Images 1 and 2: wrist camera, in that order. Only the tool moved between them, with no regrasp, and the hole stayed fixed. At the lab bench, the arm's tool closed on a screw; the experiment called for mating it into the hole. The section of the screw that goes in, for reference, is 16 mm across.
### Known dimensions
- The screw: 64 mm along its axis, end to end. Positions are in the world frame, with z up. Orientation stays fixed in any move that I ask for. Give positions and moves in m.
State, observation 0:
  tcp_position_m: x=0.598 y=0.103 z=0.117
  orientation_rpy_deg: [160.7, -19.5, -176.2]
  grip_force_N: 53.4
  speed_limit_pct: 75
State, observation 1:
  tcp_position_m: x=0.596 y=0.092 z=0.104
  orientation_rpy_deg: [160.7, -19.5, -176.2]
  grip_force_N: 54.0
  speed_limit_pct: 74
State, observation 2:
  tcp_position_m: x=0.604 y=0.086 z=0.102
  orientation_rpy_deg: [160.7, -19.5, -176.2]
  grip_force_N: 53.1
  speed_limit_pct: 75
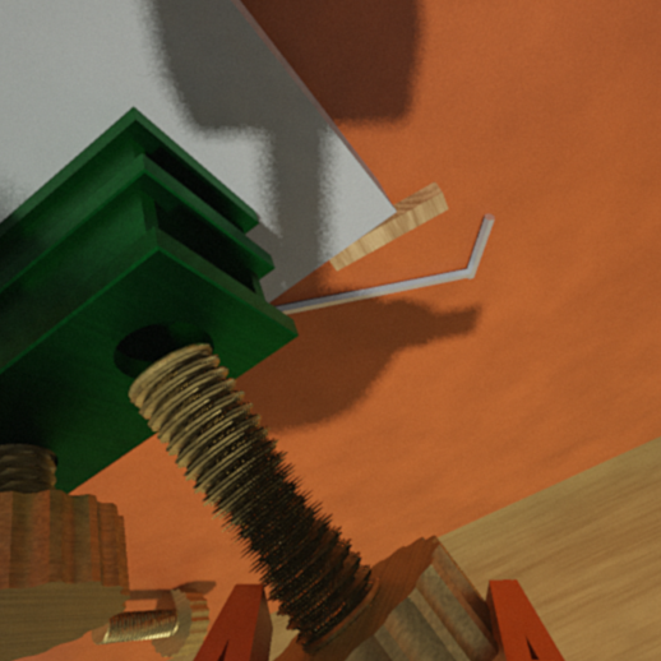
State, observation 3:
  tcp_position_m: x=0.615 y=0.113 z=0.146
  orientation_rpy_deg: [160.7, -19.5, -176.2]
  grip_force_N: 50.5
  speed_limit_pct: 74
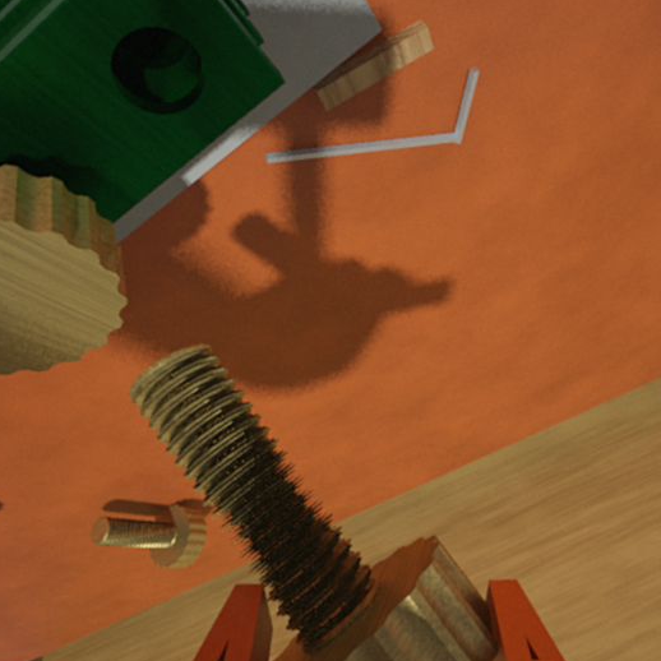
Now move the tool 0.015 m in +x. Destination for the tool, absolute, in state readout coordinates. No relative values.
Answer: x=0.630 y=0.113 z=0.146
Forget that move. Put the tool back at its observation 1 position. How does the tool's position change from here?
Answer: x=-0.019 y=-0.021 z=-0.042
